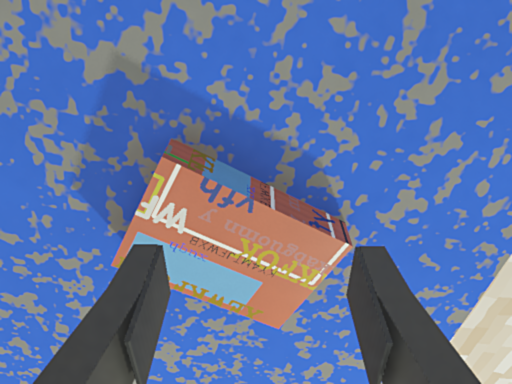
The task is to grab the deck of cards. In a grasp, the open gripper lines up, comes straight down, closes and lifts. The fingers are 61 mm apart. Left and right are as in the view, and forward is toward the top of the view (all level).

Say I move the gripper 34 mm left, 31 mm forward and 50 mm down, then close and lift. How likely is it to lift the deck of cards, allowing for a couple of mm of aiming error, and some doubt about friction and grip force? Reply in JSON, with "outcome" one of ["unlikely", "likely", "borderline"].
{"outcome": "unlikely"}

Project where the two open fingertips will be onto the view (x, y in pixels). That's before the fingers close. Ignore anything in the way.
(100, 126) and (251, 127)

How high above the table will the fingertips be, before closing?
6 mm

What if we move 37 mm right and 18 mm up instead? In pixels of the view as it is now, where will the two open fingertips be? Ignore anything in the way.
(281, 314) and (491, 316)

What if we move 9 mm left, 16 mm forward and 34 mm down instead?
(157, 177) and (313, 178)

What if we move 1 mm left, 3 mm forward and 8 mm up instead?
(157, 280) and (353, 282)

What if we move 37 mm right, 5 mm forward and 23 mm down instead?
(276, 218) and (438, 219)
